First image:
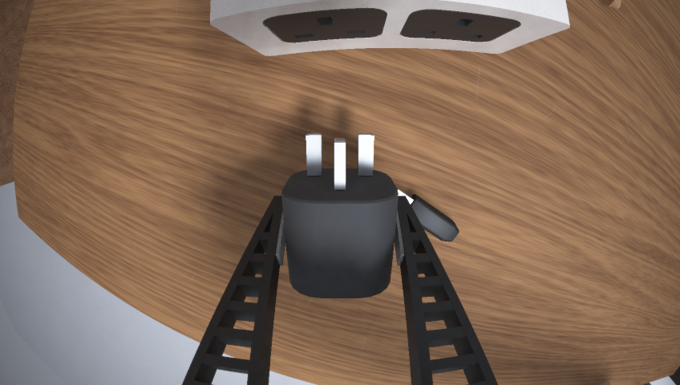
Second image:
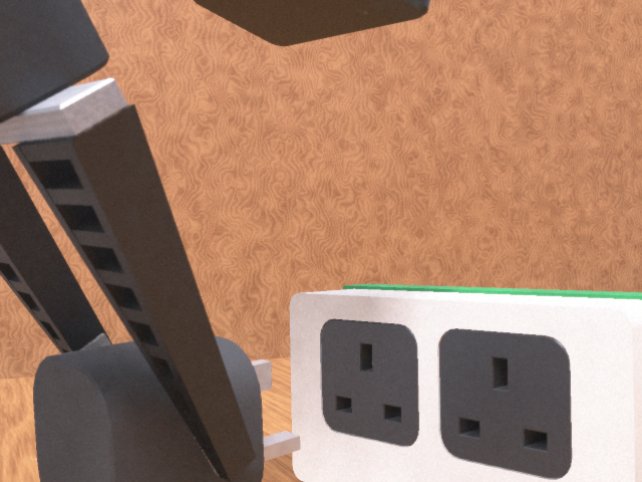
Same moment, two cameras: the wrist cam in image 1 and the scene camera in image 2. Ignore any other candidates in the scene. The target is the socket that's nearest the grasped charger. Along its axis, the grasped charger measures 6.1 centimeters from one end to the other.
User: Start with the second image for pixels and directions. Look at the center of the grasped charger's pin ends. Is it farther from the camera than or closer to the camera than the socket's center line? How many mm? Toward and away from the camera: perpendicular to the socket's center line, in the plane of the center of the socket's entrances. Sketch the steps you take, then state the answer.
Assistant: The second image: tip at [269, 398], socket at [366, 380]
The first image: tip at [339, 136], socket at [327, 27]
Let g be the gap along the axis, d the offset away from the second image's camera, and s the offset downward in the second image
s ≈ 0.0 mm
In the second image it looks 28.8 mm out along the axis: 0.7 g + 0.72 d = 28.8
In the first image it looks 2.7 mm across the axis (right is positive): -0.94 d + 0.33 s = 2.7
Solving: g = 44.1 mm, d = -2.9 mm
=> closer, 2.9 mm
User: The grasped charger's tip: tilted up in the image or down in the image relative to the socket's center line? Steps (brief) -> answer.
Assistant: Tip at [269, 398]
50 mm back along its center line: [110, 441]
If it were straight, that would be at [114, 428]
The difference has a component of 11.9 px down in the image
At about 4.08 px/mm, that's 11.9 / 4.08 = 2.9 mm
Its back end leans asin(2.9 / 50) = 3° that way, so its tip points up in the image
=> up
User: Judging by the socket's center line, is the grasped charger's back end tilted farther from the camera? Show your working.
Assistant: Tip at [269, 398]
50 mm back along its center line: [110, 441]
If it were straight, that would be at [114, 428]
The difference has a component of 6.6 px farther from the camera
At about 1.97 px/mm, that's 6.6 / 1.97 = 3.4 mm
Its back end leans asin(3.4 / 50) = 4° that way, so its tip points closer to the camera
=> yes
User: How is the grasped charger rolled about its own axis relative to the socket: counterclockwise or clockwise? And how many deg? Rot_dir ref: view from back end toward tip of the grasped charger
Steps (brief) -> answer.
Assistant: Across its tip, its midline runs from [267, 360] to [270, 437]
Matched to the socket, that would run from [266, 359] to [272, 437]
So it's rolled about 4° clockwise
=> clockwise, 4°
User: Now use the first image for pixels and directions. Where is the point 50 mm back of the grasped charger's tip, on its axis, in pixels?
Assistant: [339, 249]
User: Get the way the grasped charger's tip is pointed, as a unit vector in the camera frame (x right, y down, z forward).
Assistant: [0.00, -0.94, -0.33]
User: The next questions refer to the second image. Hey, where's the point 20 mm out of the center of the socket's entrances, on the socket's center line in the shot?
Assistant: [322, 388]
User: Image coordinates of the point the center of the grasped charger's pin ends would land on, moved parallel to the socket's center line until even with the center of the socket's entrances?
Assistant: [372, 379]
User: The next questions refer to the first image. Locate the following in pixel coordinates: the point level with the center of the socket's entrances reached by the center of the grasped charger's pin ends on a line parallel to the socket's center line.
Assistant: [334, 26]
